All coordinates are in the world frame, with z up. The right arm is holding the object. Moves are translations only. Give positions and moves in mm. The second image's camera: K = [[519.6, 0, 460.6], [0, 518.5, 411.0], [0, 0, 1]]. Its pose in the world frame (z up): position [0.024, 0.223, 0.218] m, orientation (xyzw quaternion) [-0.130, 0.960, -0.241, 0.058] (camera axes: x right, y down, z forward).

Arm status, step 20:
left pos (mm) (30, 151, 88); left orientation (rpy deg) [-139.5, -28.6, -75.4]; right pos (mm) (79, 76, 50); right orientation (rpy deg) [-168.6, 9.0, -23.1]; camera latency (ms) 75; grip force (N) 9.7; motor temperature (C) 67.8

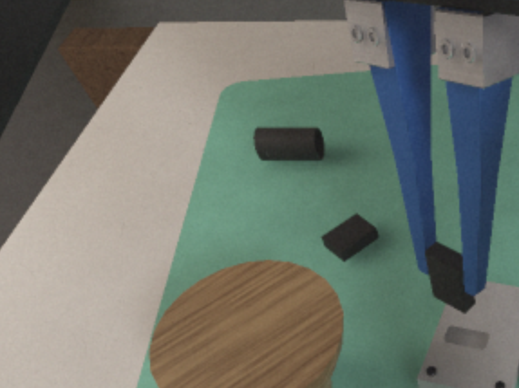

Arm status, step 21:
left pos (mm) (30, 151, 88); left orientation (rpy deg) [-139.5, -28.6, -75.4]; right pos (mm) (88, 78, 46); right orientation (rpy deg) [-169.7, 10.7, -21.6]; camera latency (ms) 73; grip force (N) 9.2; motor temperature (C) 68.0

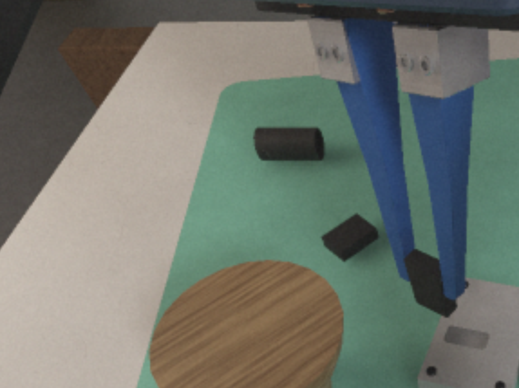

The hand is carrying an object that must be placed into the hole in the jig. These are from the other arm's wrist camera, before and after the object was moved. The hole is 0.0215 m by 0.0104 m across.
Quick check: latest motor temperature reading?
68.0 C

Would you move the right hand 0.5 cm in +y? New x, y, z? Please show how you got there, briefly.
Now at (88, 78, 46)
Move by (0, 5, 0)
x: 88 + 0 = 88
y: 78 + 5 = 83
z: 46 + 0 = 46
Answer: (88, 83, 46)
